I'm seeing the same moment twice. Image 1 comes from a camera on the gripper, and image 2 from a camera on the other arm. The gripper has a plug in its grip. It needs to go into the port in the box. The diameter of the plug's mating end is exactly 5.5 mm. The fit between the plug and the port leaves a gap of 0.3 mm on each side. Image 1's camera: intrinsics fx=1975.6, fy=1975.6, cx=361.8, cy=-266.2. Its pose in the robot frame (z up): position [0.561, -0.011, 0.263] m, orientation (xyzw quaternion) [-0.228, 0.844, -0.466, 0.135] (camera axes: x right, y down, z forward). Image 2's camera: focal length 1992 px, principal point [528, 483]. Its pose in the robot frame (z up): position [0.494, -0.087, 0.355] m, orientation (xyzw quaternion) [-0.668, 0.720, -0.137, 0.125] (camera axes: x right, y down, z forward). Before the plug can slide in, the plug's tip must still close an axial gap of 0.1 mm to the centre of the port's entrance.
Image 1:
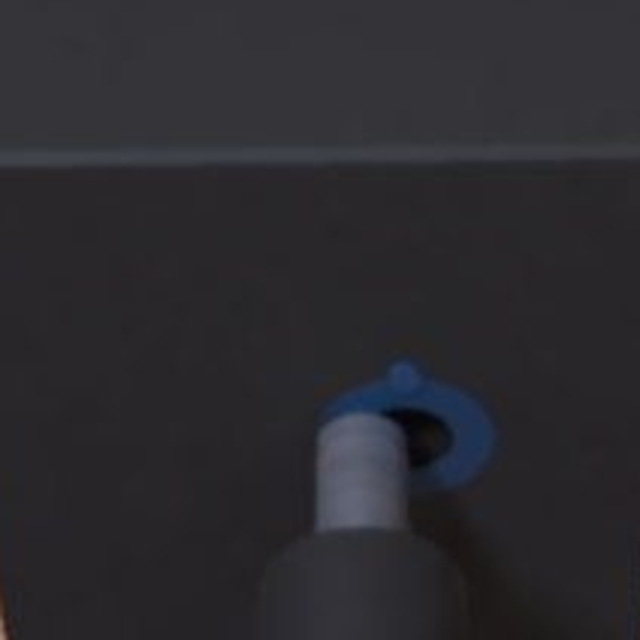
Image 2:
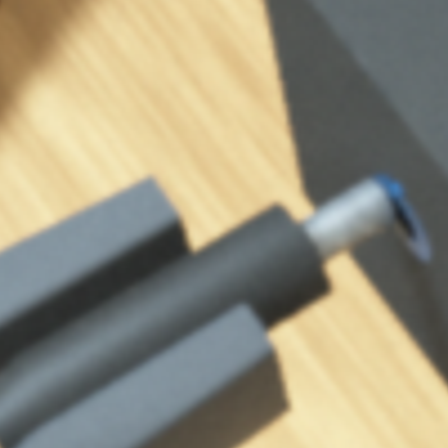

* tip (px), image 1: [362, 432]
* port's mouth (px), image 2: [402, 217]
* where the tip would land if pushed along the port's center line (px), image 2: [389, 196]
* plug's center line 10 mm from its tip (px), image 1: [362, 575]
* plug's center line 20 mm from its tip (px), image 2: [234, 290]
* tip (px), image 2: [387, 197]
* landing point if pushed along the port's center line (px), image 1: [362, 430]
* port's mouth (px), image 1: [405, 438]
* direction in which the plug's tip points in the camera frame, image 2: [0.82, -0.53, 0.21]
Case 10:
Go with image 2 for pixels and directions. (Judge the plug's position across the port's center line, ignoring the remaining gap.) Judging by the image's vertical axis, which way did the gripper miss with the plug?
Up
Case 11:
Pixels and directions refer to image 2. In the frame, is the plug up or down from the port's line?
It's up from the line in the frame.
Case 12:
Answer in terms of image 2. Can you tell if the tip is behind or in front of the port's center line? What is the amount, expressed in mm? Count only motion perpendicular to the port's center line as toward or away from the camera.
0.5 mm behind
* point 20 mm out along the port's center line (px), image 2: [249, 311]
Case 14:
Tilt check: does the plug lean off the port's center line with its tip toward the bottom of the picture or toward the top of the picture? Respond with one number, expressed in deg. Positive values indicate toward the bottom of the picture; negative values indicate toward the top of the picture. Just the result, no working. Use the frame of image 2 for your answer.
0
